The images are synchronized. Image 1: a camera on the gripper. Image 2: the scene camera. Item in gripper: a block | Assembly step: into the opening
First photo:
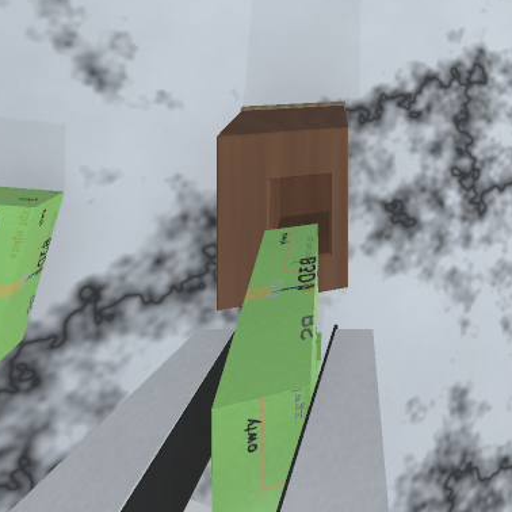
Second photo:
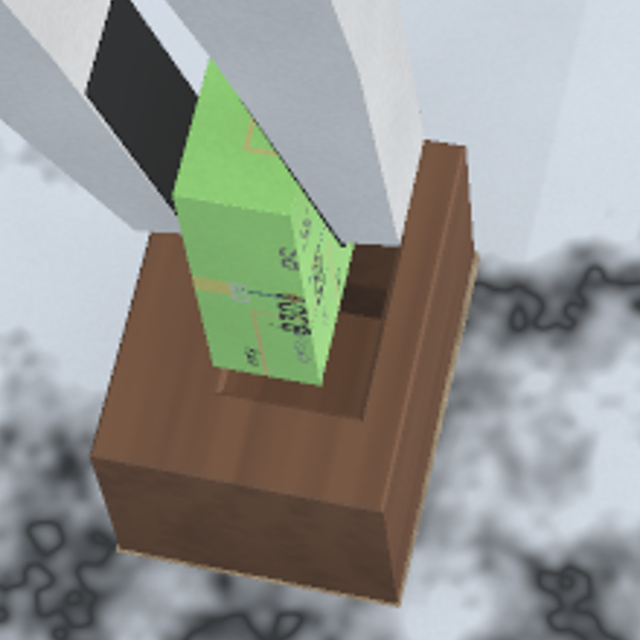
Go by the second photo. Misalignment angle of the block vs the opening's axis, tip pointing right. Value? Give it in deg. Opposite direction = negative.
0

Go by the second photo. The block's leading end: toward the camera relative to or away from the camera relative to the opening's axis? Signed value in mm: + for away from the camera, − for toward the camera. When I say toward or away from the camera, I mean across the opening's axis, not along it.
-4.3

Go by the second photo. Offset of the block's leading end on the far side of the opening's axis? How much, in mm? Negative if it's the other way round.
-4.3

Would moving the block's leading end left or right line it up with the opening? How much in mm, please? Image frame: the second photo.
right, 2.9 mm

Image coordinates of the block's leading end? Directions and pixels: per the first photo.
(292, 265)

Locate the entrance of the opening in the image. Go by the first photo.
(300, 218)

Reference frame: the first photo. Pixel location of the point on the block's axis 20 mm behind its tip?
(283, 322)

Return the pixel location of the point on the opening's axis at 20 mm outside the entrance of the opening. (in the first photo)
(294, 257)

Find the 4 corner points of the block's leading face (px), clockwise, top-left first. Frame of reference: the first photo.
(265, 230), (317, 223), (317, 298), (265, 308)

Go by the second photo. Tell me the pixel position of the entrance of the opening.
(311, 312)

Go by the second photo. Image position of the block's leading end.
(285, 299)

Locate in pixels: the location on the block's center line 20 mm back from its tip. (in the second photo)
(272, 228)

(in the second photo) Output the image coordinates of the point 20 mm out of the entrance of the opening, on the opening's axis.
(300, 245)

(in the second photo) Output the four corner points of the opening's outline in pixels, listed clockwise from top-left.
(266, 213), (399, 237), (358, 414), (222, 389)

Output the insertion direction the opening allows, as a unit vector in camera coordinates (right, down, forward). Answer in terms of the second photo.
[0.10, 0.52, 0.85]

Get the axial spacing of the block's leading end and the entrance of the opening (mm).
14.7 mm

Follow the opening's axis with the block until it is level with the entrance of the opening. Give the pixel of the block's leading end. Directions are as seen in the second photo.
(294, 347)

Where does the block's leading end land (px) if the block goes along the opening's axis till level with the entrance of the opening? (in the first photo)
(296, 235)
